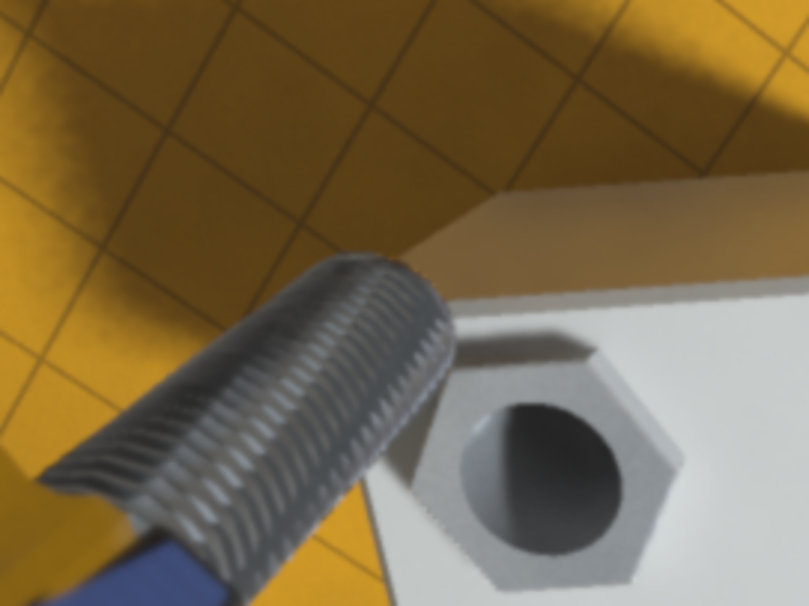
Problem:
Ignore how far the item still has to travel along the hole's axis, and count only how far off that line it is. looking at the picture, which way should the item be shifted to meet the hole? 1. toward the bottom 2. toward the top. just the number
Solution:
1
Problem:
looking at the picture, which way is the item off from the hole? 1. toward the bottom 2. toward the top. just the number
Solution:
2
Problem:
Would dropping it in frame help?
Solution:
Yes
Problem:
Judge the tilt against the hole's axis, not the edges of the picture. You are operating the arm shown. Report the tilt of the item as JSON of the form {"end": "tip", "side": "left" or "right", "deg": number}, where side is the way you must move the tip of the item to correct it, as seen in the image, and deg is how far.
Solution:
{"end": "tip", "side": "right", "deg": 3}
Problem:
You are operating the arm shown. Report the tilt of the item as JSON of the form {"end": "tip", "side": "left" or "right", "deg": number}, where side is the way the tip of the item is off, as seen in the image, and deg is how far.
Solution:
{"end": "tip", "side": "left", "deg": 3}
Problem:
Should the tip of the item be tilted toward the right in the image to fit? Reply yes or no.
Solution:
yes
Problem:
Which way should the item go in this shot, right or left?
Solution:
It should go right.
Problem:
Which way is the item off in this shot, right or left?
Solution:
It's off to the left.
